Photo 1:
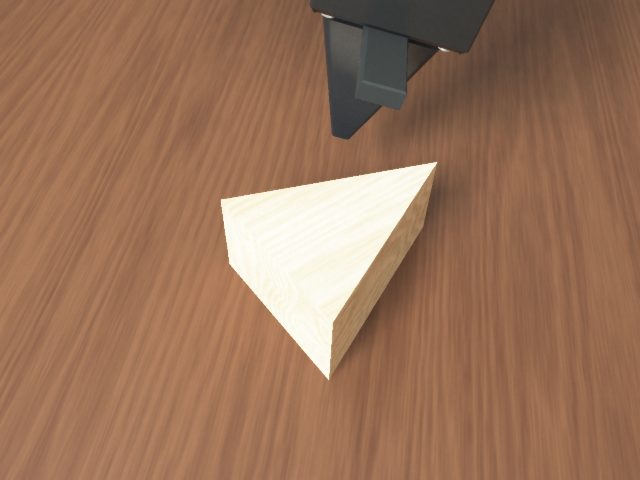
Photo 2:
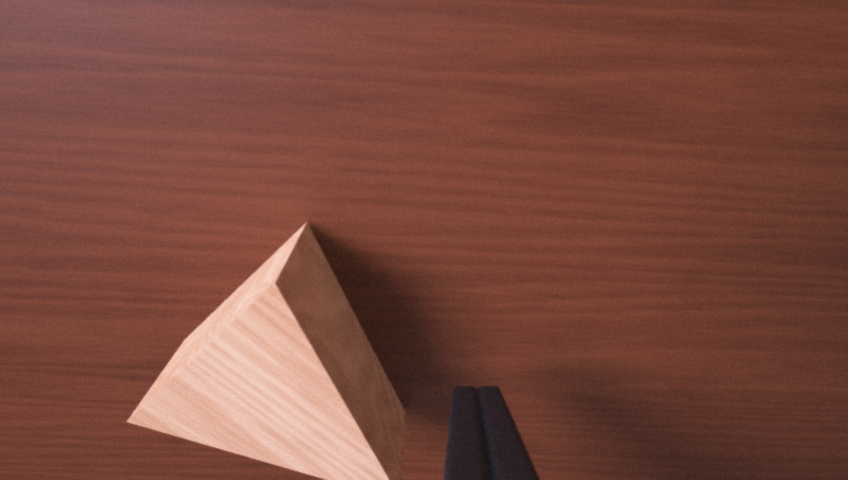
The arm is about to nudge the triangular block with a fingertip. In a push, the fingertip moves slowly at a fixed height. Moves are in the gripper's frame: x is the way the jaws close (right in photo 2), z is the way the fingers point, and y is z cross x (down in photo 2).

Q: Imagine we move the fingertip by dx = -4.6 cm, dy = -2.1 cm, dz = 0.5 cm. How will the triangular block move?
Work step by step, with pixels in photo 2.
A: The push goes from [475, 391] to [275, 318].
In photo 2, it goes mostly left.
The center of mass is at [288, 366]. Projected to the push's height, it's at [277, 395].
The push's line passes above the center of mass.
Pushing left, above the center of mass, turns it counterclockwise.
Answer: It slides, and turns counterclockwise by about 25° (seen from above).

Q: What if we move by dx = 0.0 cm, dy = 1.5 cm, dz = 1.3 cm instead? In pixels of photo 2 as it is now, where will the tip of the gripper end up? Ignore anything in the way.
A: [467, 385]
